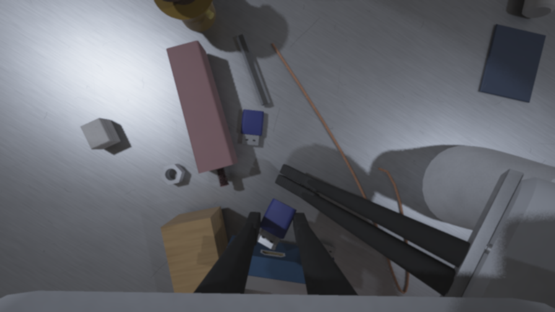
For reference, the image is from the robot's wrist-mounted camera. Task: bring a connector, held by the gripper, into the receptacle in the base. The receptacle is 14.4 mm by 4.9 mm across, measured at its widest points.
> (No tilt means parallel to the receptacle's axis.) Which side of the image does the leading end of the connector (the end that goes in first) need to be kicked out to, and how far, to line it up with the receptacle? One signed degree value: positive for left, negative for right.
-17°
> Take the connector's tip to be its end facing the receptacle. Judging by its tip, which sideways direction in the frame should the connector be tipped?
Right
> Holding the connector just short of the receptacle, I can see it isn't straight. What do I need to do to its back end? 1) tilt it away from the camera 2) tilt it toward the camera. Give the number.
2
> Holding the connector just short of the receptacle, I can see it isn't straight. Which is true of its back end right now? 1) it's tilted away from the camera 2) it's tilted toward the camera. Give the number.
1
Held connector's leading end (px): (265, 245)
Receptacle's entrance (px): (272, 253)
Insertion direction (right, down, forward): [-0.16, 0.99, 0.03]
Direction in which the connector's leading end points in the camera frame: [-0.44, 0.89, -0.10]
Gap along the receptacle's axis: 5.0 mm
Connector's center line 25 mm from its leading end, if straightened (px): (271, 208)
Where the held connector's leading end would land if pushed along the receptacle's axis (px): (263, 252)
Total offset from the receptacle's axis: 6.0 mm
